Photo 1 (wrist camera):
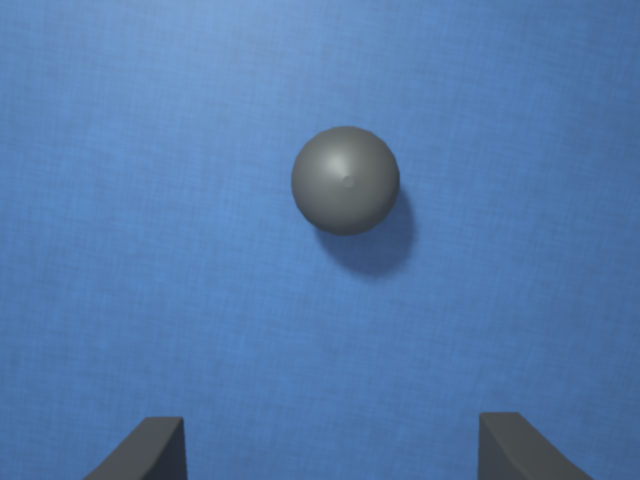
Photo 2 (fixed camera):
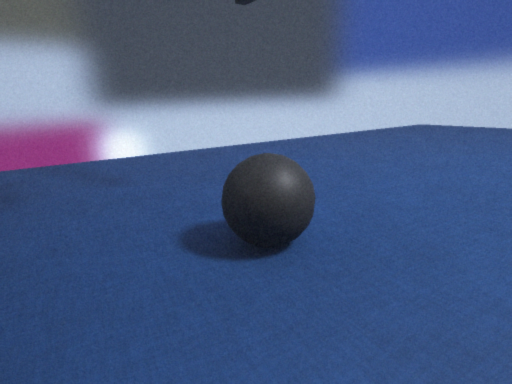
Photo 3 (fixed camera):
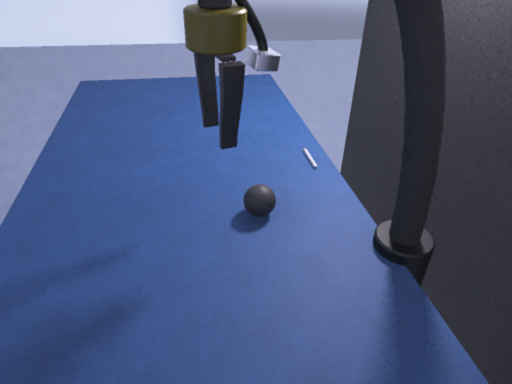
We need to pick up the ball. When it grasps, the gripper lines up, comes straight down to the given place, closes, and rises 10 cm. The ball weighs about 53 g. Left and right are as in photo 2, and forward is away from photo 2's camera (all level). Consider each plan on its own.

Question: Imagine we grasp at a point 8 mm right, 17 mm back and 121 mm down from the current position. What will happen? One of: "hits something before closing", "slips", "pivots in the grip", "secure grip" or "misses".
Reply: misses

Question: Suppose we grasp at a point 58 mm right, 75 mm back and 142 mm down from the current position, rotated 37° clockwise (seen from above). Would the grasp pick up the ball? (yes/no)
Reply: no

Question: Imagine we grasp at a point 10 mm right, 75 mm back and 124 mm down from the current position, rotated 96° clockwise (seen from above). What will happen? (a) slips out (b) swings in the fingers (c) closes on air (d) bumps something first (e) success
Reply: a

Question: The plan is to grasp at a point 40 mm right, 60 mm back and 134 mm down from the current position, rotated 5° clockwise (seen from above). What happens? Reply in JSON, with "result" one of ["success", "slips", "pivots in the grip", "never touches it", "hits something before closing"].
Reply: {"result": "success"}

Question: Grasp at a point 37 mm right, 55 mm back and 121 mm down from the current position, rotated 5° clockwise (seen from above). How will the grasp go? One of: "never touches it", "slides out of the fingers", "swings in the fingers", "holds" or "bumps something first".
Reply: holds

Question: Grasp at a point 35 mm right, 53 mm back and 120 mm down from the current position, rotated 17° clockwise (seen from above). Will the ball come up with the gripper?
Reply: Yes.

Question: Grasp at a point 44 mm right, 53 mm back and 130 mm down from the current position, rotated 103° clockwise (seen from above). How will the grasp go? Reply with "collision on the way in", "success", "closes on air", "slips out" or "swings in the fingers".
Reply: success
